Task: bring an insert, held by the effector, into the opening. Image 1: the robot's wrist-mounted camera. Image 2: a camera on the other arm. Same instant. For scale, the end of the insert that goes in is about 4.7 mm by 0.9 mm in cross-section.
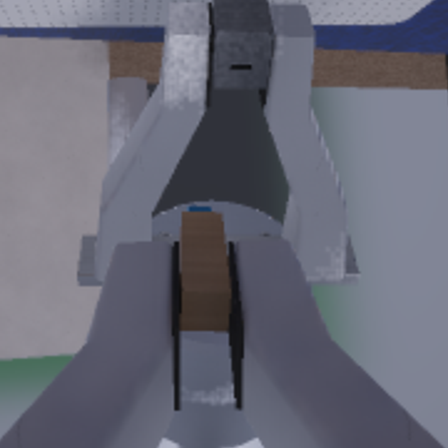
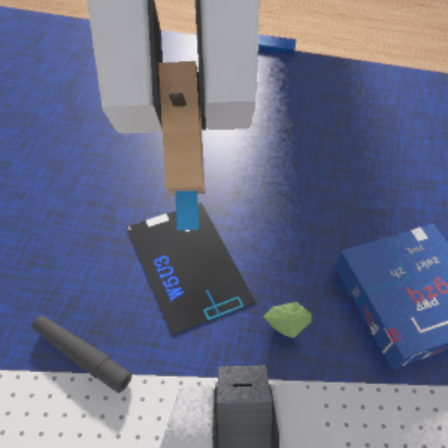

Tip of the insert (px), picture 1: (199, 208)

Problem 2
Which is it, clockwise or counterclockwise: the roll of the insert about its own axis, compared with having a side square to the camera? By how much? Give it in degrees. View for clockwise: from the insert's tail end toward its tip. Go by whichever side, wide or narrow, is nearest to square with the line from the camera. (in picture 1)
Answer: Unclear from this view: somewhere between 16° clockwise and 22° counterclockwise. A closer look or another angle would help.
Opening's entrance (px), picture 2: (242, 385)
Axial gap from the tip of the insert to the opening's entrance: 40.8 mm

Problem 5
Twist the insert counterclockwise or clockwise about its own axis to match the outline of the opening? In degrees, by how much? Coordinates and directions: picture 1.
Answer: Can't tell exactly from this view: probably between 18° clockwise and 15° counterclockwise. A closer look or another angle would help.
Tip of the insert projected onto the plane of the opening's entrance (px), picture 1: (193, 78)

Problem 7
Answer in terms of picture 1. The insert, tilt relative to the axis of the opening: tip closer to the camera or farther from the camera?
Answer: Farther
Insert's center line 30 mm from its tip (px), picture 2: (180, 83)
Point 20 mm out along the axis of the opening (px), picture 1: (248, 124)
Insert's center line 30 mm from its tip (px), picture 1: (204, 301)

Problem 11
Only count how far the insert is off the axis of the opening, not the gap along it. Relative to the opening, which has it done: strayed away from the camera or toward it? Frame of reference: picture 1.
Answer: away

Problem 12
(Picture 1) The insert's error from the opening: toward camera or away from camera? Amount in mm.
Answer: Away from camera, 1.9 mm.
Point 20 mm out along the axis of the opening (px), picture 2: (241, 312)
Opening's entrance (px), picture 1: (240, 67)
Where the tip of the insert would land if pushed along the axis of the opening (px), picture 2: (197, 393)

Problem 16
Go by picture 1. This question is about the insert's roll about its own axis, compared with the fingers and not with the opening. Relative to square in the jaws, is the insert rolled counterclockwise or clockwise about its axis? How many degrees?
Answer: Unclear from this view: somewhere between 13° clockwise and 21° counterclockwise. I'd look again from closer, or from another side.
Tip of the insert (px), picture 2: (188, 229)
